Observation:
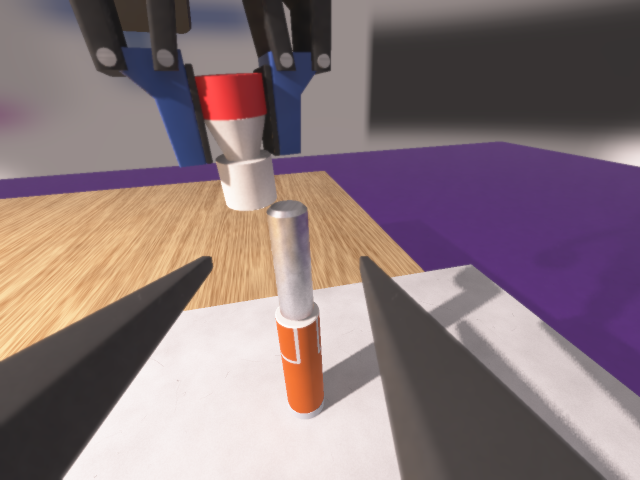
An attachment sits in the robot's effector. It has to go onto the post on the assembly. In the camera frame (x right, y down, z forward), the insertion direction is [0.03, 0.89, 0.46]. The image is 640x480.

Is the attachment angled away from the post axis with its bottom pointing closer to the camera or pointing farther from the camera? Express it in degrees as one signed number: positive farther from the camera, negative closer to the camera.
5

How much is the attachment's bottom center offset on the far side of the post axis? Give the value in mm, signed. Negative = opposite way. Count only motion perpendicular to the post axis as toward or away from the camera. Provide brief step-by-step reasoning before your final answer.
Bottom at [252, 199], post at [286, 205]
Gap along the axis ≈ 1.2 mm
Pushed straight on, it lands at [252, 202]
Its miss has a component of 6.8 px farther from the camera
Scale that way ≈ 0.75 px/mm
Offset = 6.8 / 0.75 = 9.1 mm
Final answer: 9.1

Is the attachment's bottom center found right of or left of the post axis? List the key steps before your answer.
Bottom at [252, 199], post at [286, 205]
Gap along the axis ≈ 1.2 mm
Pushed straight on, it lands at [252, 202]
Its miss has a component of 33.4 px left
Scale that way ≈ 2.25 px/mm
Offset = 33.4 / 2.25 = 14.8 mm
Final answer: Left
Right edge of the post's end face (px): [302, 203]
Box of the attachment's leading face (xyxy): [226, 190, 277, 211]
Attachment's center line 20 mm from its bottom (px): [243, 156]
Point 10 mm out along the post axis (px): [284, 183]
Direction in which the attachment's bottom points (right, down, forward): [0.03, 0.84, 0.54]
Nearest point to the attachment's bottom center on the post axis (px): [286, 203]
